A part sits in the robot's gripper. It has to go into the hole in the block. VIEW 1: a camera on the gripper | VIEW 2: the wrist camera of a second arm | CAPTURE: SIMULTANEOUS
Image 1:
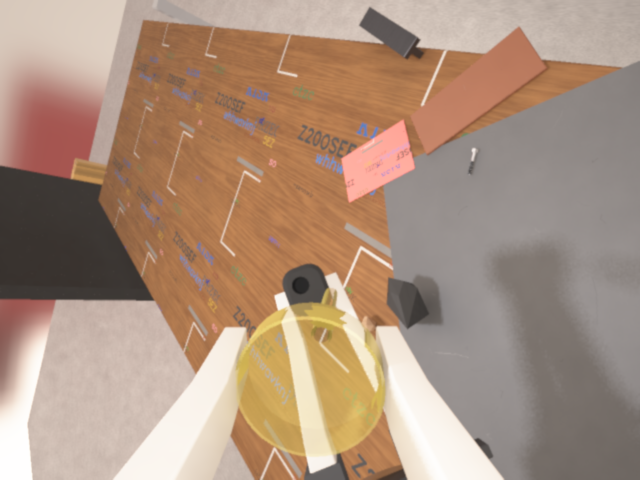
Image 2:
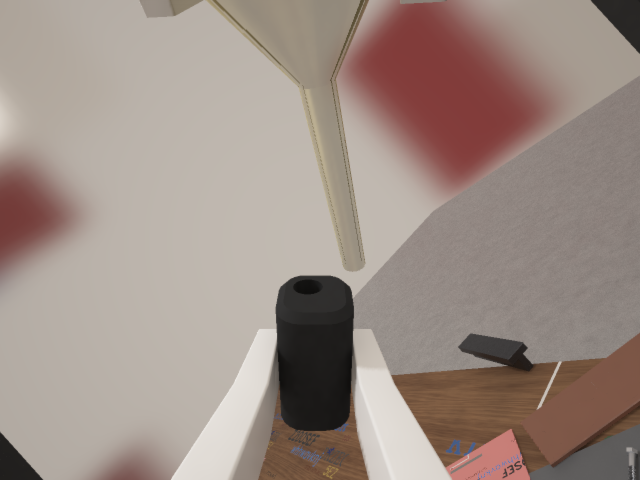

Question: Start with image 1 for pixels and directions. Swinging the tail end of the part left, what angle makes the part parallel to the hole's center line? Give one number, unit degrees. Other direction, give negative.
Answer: -6

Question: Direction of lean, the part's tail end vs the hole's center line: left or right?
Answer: left

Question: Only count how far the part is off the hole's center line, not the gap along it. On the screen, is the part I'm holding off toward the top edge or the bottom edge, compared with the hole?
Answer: bottom

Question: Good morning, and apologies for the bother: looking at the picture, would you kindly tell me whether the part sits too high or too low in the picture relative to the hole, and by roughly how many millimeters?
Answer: Too low, by 3.6 mm

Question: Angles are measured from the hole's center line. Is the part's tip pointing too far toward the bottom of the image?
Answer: No

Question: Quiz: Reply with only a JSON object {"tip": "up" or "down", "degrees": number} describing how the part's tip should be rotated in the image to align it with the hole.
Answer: {"tip": "down", "degrees": 16}
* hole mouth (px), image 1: (300, 285)
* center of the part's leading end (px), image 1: (331, 293)
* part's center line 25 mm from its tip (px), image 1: (326, 314)
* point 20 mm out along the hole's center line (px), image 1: (298, 285)
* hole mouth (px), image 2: (307, 286)
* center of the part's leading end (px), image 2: (354, 264)
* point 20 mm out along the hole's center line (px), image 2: (307, 218)
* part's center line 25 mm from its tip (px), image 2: (335, 173)
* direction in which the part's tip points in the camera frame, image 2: [0.20, 0.79, 0.58]
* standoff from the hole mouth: 11.1 mm
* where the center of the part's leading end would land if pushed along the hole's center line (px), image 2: (352, 302)
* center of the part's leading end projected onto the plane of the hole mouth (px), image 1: (330, 293)

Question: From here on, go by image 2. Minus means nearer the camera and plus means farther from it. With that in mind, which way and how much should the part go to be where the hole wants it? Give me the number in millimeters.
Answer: +7.9 mm

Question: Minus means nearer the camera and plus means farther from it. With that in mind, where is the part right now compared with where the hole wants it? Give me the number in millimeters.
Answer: -7.9 mm
